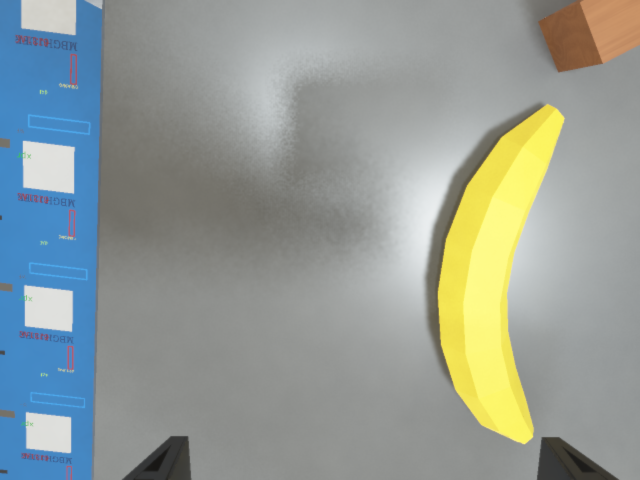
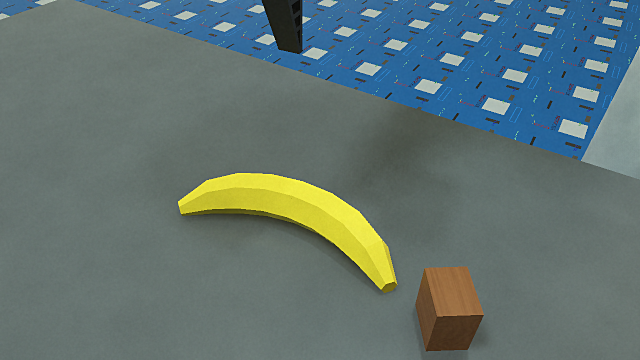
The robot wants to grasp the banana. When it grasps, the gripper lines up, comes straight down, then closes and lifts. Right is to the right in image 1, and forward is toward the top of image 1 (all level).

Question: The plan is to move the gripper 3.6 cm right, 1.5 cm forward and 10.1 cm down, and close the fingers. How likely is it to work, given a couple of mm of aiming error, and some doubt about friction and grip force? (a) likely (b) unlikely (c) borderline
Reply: c

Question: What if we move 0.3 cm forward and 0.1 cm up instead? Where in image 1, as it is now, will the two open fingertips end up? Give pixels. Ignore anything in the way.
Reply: [188, 452] and [541, 453]

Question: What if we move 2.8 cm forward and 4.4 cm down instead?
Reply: [220, 287] and [489, 287]

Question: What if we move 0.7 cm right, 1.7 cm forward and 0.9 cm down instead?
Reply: [225, 375] and [560, 375]

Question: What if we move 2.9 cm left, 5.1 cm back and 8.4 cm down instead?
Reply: [178, 436] and [374, 436]

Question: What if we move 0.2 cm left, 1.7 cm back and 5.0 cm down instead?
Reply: [224, 407] and [467, 407]

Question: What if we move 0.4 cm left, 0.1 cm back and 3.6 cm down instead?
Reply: [206, 386] and [476, 387]
